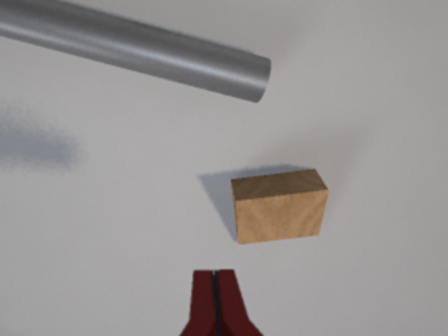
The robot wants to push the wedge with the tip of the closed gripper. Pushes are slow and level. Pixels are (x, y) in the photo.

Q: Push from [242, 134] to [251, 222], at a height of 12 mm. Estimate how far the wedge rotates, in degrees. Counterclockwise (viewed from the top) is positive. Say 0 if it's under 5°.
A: 48
